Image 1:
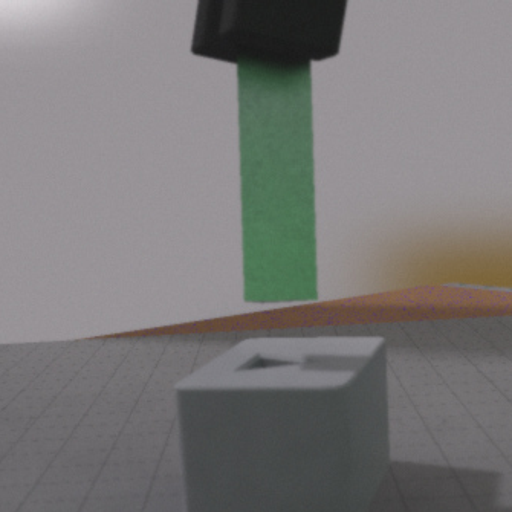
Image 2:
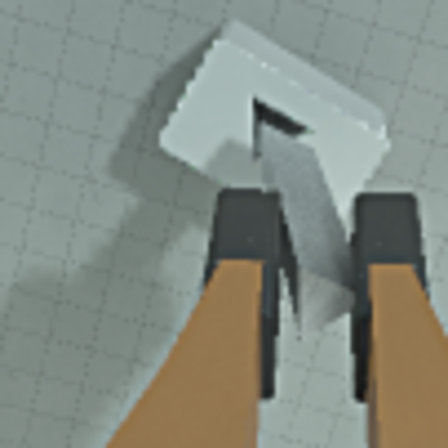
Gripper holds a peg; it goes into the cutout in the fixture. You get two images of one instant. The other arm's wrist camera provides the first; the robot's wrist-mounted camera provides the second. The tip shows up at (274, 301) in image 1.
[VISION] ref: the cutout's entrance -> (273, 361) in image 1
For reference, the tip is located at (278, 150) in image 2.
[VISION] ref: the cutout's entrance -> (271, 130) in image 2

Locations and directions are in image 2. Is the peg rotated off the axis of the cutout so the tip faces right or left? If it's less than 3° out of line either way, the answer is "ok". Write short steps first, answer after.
Tip at (278, 150)
50 mm back along its center line: (310, 258)
If it were straight, that would be at (265, 239)
The difference has a component of 47.5 px right
At about 6.06 px/mm, that's 47.5 / 6.06 = 7.8 mm
Its tail end leans asin(7.8 / 50) = 9° that way, so its tip points left
Answer: left
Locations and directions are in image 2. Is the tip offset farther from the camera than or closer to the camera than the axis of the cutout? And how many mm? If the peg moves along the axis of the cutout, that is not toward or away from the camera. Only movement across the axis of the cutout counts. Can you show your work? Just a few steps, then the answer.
Image 2: tip at (278, 150), cutout at (271, 130)
Image 1: tip at (274, 301), cutout at (273, 361)
Let g be the gap along the axis, d the offset away from image 2's camera, and s the offset to the right in image 2
s ≈ 2.1 mm
In image 2 it looks 3.8 mm out along the axis: 0.28 g + 0.96 d - 0.02 s = 3.8
In image 1 it looks 10.2 mm out along the axis: 0.98 g + 0.02 d + 0.19 s = 10.2
Solving: g = 10.0 mm, d = 1.1 mm
Answer: farther, 1.1 mm
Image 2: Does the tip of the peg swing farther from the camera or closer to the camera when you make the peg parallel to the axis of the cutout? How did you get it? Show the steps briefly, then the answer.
Tip at (278, 150)
50 mm back along its center line: (310, 258)
If it were straight, that would be at (265, 239)
The difference has a component of 13.4 px farther from the camera
At about 5.67 px/mm, that's 13.4 / 5.67 = 2.4 mm
Its tail end leans asin(2.4 / 50) = 3° that way, so its tip points closer to the camera
Answer: farther
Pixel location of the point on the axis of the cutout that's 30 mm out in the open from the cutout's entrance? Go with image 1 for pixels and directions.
(262, 182)
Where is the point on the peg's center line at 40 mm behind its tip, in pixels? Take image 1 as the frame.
(267, 64)
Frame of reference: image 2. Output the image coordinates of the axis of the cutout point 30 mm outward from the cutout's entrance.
(263, 174)
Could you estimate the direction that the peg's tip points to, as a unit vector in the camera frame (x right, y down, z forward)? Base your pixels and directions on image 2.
[-0.17, -0.45, 0.88]
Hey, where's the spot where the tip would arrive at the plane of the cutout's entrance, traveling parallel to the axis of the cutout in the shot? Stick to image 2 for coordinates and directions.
(280, 136)
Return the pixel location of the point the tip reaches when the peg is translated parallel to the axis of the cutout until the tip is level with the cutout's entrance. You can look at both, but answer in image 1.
(277, 358)
